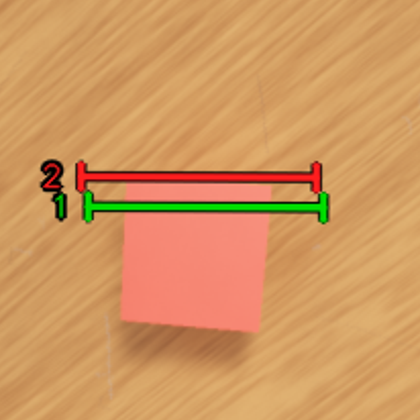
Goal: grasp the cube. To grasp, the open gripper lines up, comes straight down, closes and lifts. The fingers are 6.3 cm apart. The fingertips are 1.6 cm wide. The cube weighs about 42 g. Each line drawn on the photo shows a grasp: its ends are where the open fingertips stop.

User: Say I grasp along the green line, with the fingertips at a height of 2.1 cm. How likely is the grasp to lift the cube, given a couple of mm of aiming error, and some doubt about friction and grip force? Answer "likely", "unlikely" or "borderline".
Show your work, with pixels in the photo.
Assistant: Open fingertips: (88, 206) and (323, 207)
Way in: clear.
The fingers overlap it by 1.5 cm from their tips.
Width at the pads: 3.6 cm
Once gripped, the pads press on it head-on.
Weight: about 42 g
Center of mass: (199, 253), 1.4 cm horizontally from the middle of where it's gripped
The pads can hold that.
Answer: likely
